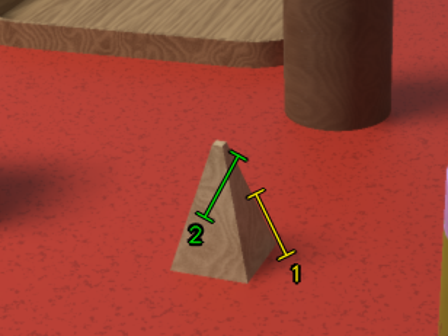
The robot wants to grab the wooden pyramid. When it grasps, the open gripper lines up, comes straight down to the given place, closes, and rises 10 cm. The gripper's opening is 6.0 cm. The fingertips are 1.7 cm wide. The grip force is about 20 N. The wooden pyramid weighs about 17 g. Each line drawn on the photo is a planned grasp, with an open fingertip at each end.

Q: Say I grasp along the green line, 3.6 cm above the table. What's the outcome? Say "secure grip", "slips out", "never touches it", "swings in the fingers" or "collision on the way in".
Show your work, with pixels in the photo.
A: Open fingertips: (204, 217) and (238, 155)
Way in: clear.
The fingers overlap it by 2.0 cm from their tips.
Width at the pads: 1.7 cm
Once gripped, the pads press on it about 15° from head-on.
Weight: about 17 g
Center of mass: (223, 225), 0.0 cm horizontally from the middle of where it's gripped
The pads can hold that.
Answer: secure grip
